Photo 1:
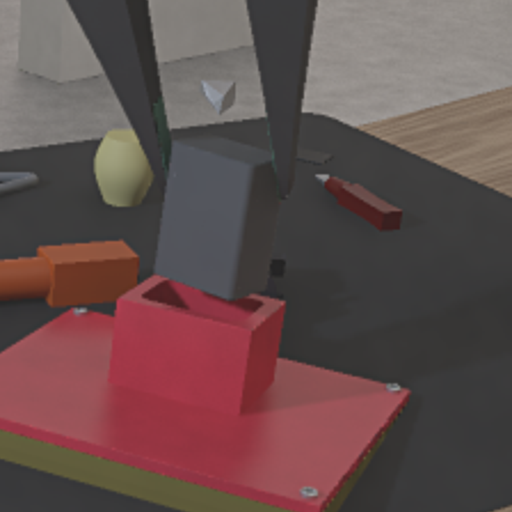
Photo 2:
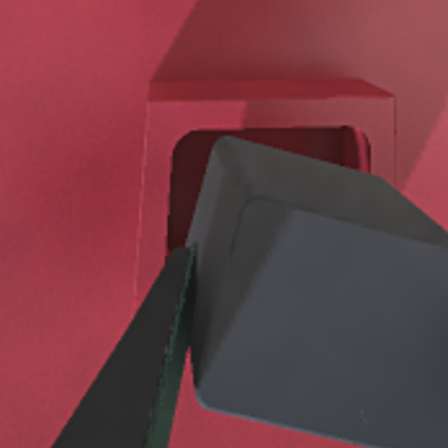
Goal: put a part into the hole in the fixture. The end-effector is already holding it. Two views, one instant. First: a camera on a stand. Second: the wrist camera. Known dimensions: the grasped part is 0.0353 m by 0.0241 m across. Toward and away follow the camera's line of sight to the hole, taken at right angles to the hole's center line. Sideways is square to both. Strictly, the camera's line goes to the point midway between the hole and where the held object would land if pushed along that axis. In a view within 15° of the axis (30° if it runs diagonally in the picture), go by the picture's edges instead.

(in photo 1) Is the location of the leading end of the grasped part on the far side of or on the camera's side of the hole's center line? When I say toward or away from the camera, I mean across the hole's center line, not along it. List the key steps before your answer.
Photo 1: leading end at (209, 281), hole at (202, 299)
Photo 2: leading end at (287, 227), hole at (272, 210)
Let g be the gap along the axis, d the offset away from photo 1's camera, and s the offset to the right in photo 1
s ≈ 1.6 mm
In photo 1 it looks 6.7 mm out along the axis: 0.95 g + 0.31 d = 6.7
In photo 2 it looks 3.8 mm out along the axis: 0.26 g - 0.95 d + 0.2 s = 3.8
Solving: g = 7.6 mm, d = -1.6 mm
So: Camera's side

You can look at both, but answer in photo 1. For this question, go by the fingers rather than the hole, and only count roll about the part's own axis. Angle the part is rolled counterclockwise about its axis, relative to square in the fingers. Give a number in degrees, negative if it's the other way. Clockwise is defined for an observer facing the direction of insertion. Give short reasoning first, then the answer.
Across its leading end, its midline runs from (171, 268) to (249, 295)
Square in the fingers, that would run from (165, 270) to (254, 292)
So it's rolled about 15° clockwise
So: -15

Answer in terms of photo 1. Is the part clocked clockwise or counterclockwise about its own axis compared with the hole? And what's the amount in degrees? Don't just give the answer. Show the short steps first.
Across its leading end, its midline runs from (171, 268) to (249, 295)
Matched to the hole, that would run from (165, 270) to (254, 293)
So it's rolled about 15° clockwise
So: Clockwise, 15 degrees

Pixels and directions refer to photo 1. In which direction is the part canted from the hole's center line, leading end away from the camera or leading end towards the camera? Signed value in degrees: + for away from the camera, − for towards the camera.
0
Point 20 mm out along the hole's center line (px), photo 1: (210, 246)
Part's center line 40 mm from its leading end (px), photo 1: (226, 174)
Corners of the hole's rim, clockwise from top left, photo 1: (137, 297), (166, 278), (267, 301), (241, 322)
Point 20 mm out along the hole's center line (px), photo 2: (286, 240)
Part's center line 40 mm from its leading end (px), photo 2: (331, 302)
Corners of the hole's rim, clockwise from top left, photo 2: (173, 130), (370, 125), (372, 292), (162, 305)
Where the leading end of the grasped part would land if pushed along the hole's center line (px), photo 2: (281, 216)
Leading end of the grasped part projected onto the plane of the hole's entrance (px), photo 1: (207, 301)

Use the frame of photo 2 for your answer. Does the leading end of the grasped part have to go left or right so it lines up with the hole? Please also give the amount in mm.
Left, 1.2 mm

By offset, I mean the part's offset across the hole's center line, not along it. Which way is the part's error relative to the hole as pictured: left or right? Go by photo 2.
Right
